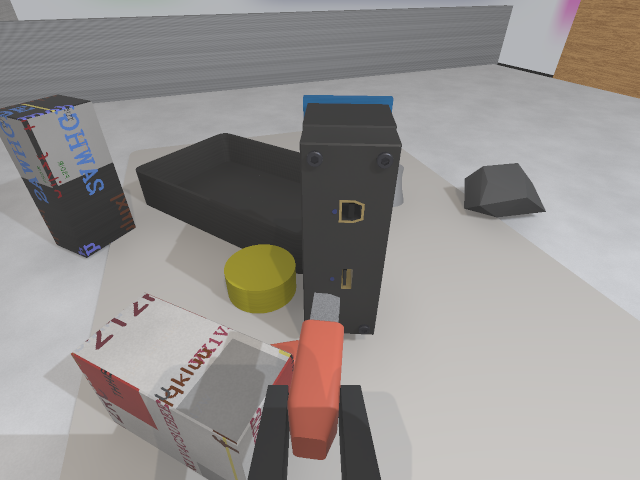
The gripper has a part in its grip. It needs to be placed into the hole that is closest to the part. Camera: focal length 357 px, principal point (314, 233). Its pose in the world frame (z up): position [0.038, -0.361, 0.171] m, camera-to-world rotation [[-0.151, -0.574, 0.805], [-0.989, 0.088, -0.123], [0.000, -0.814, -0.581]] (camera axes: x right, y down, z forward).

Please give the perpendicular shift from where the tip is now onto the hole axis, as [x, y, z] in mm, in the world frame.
[-1.7, -8.2, 0.0]
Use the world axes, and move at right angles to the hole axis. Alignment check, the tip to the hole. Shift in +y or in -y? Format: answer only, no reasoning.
-y
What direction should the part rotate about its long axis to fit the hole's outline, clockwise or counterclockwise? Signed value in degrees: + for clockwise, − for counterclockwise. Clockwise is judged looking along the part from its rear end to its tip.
0.0
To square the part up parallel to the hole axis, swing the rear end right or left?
right
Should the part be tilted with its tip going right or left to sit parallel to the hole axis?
left
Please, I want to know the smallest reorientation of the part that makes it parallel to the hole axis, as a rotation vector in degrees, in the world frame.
[0, 0, 4]
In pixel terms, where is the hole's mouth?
(351, 211)
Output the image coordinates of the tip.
(327, 303)
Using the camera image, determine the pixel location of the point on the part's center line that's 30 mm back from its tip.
(314, 404)
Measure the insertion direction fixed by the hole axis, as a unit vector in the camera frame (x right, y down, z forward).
[0.06, -0.58, 0.81]
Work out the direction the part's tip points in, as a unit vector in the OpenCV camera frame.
[0.12, -0.58, 0.80]
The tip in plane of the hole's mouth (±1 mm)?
no
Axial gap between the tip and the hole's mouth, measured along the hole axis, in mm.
49.6 mm
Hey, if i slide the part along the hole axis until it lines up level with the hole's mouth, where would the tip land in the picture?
(330, 211)
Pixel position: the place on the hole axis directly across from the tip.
(356, 304)
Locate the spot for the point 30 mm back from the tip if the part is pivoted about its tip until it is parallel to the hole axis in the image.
(323, 404)
